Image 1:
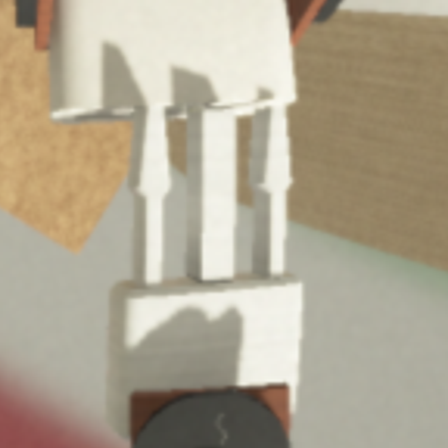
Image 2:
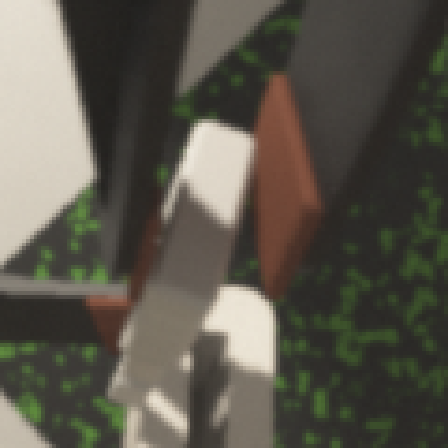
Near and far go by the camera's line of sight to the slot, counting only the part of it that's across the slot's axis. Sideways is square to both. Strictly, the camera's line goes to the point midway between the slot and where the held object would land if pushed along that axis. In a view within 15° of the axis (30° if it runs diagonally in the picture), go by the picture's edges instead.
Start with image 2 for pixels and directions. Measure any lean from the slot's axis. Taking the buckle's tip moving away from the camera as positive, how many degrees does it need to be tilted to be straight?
-2°
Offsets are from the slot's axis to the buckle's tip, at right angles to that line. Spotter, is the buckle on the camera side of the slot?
No
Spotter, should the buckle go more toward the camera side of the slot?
Yes
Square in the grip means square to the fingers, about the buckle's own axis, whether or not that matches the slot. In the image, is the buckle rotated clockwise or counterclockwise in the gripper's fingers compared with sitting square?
clockwise
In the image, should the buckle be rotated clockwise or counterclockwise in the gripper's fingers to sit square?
counterclockwise
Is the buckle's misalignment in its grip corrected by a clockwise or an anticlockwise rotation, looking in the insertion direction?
Anticlockwise
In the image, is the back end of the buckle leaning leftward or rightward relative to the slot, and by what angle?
Rightward, 4°
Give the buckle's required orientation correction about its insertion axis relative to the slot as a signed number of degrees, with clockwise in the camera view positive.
-12°
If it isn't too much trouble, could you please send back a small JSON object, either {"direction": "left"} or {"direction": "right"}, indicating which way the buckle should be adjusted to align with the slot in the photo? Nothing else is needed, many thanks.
{"direction": "right"}
